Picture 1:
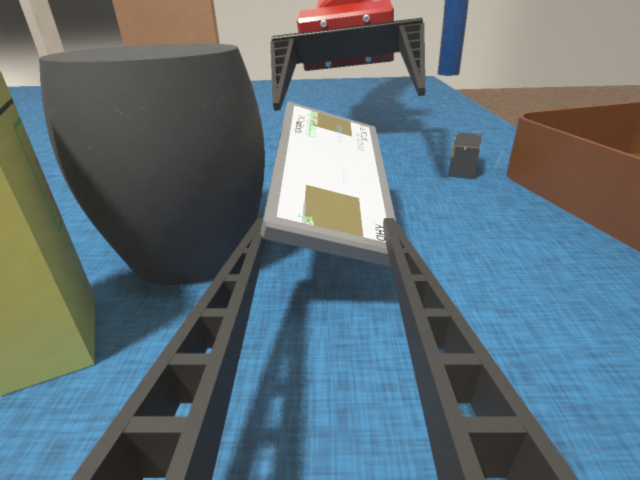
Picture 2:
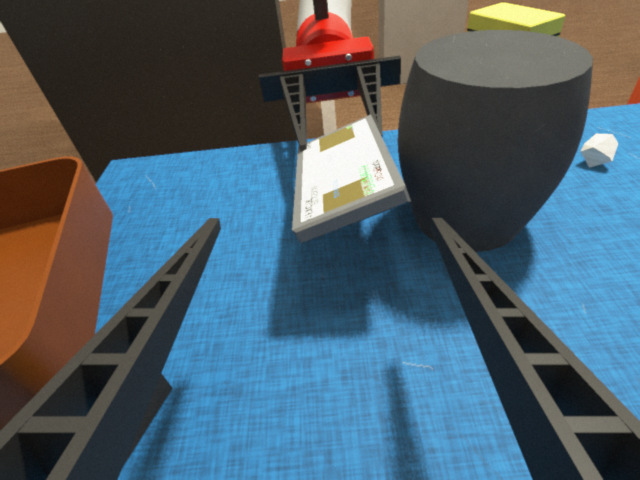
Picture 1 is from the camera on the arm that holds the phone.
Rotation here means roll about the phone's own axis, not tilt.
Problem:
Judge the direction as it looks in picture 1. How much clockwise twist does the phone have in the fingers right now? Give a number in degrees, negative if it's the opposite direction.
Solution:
17

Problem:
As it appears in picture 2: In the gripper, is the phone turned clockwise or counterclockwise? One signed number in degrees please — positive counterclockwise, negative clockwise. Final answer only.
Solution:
17
